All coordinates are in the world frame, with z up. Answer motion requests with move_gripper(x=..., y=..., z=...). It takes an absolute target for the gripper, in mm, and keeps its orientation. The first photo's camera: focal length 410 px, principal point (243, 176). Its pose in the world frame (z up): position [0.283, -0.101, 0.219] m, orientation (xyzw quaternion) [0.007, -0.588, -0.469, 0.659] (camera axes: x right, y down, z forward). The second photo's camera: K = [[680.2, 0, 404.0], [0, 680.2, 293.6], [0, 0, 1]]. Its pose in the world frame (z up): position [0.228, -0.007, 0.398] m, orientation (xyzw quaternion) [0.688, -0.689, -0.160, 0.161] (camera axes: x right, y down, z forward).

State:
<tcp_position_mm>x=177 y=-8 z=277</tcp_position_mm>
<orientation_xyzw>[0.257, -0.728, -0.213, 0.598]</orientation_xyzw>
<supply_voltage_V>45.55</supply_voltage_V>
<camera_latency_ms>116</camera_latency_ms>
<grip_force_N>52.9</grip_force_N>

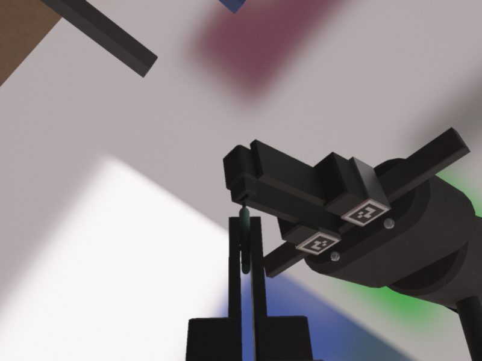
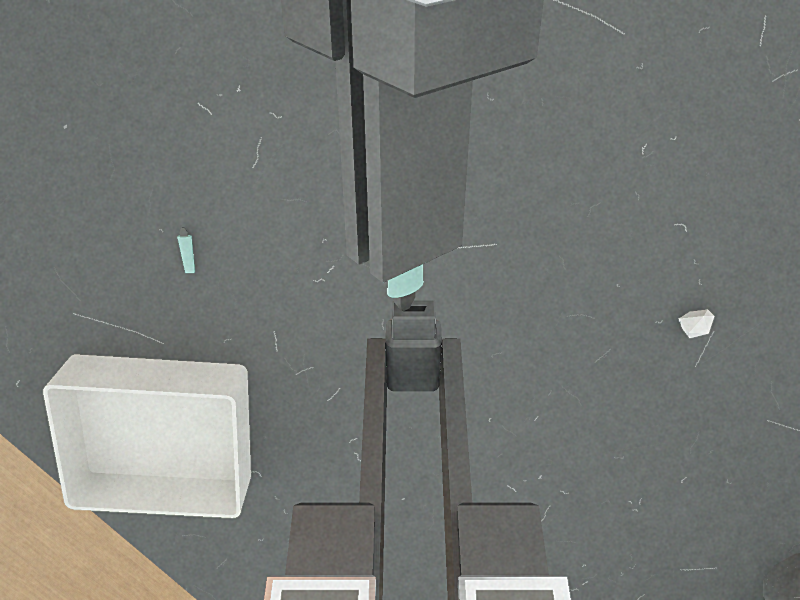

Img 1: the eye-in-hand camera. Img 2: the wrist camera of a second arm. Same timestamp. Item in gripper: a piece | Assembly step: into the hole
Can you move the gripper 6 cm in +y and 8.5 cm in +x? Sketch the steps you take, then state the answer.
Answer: Now at x=177 y=-8 z=277
Move by x=85 y=60 z=0
x: 177 + 85 = 262
y: -8 + 60 = 52
z: 277 + 0 = 277
So: move_gripper(x=262, y=52, z=277)

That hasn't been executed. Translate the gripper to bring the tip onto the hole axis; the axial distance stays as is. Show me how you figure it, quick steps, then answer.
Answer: Now at x=177 y=-8 z=277
Move by x=0 y=-2 z=-1
x: 177 + 0 = 177
y: -8 - 2 = -10
z: 277 - 1 = 276
So: move_gripper(x=177, y=-10, z=276)

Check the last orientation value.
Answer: [0.257, -0.728, -0.213, 0.598]
